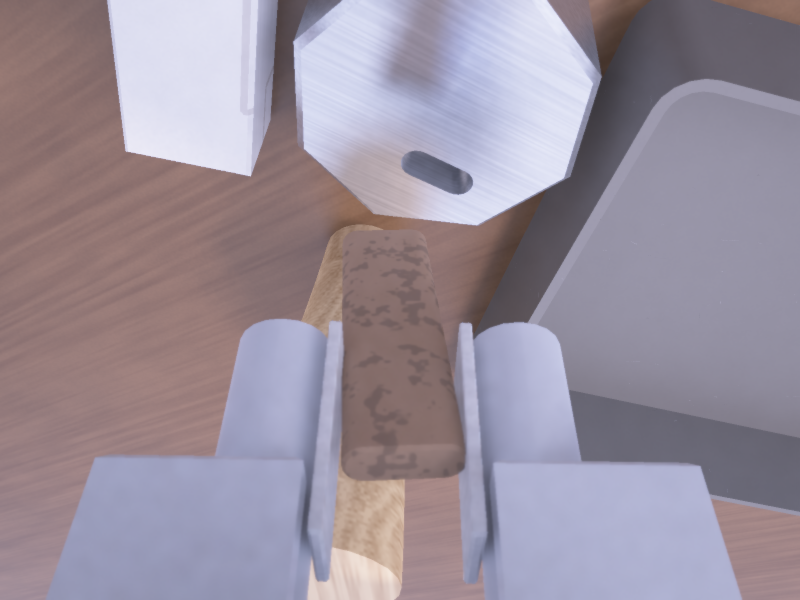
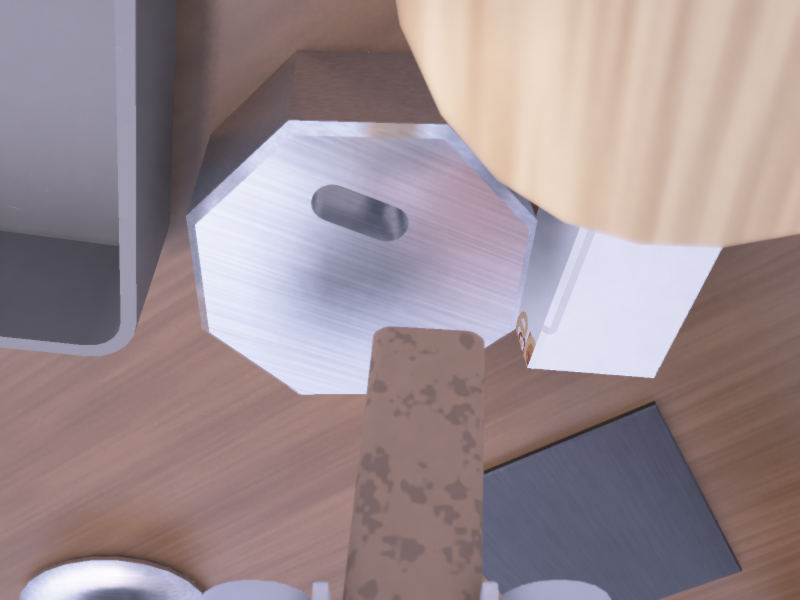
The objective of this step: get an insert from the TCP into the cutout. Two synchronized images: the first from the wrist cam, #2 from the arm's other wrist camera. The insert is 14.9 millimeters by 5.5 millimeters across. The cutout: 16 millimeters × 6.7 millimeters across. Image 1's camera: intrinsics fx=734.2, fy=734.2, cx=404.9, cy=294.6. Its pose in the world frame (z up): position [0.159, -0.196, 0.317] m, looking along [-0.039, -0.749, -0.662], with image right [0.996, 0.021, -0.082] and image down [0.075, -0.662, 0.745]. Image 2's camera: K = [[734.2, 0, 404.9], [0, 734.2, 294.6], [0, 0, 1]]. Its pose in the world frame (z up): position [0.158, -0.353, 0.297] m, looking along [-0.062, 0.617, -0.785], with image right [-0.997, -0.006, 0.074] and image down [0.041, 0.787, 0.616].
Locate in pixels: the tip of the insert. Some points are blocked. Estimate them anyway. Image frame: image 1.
(384, 242)
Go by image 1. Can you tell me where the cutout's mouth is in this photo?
(437, 173)
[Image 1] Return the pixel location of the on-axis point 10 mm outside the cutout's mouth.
(434, 205)
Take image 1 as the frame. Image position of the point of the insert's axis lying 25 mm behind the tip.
(391, 321)
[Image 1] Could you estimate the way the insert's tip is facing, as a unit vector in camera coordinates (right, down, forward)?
[-0.07, -0.54, 0.84]
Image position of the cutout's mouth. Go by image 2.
(360, 213)
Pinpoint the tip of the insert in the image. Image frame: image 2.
(428, 337)
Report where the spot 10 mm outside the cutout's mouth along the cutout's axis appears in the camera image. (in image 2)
(362, 250)
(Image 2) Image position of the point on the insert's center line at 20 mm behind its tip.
(419, 481)
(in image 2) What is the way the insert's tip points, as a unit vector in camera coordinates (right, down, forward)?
[0.07, -0.81, 0.58]
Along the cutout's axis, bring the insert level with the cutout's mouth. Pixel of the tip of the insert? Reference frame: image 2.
(413, 233)
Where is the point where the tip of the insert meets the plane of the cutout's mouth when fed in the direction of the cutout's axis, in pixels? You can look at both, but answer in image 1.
(397, 154)
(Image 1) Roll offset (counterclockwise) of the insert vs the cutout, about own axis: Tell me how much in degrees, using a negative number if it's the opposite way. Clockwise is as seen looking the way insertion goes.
26
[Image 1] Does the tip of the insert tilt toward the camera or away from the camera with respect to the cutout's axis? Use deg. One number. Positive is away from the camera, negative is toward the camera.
17
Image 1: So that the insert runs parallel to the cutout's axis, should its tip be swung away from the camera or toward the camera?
toward
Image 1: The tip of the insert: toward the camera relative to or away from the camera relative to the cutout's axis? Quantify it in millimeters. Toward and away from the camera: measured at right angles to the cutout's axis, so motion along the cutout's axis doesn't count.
3.5 mm toward
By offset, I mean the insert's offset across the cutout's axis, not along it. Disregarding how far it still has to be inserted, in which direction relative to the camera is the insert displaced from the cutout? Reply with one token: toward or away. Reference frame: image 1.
toward
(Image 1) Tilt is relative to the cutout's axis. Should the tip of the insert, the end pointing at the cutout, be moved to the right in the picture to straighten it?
Yes
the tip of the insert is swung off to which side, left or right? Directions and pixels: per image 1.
left
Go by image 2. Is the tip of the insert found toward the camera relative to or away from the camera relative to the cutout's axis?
away
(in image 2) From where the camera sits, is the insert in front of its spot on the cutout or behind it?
behind
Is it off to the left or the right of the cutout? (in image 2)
right
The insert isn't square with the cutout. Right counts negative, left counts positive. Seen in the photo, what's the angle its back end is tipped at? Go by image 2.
9°
